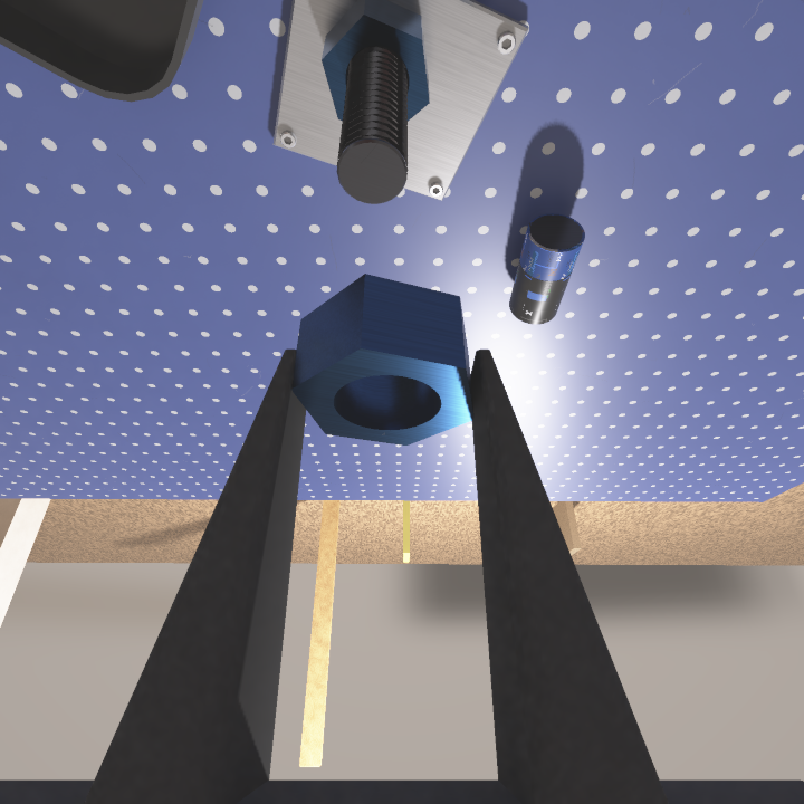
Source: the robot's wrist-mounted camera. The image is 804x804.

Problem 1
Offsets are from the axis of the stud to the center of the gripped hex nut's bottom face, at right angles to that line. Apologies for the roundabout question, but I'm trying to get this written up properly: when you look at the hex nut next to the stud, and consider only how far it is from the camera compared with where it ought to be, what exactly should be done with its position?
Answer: Move it farther from the camera

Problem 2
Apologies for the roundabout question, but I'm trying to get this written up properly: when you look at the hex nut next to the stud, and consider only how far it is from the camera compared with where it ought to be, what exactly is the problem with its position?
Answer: It's too close to the camera

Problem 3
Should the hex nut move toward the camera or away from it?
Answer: away

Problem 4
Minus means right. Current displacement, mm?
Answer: -5 mm
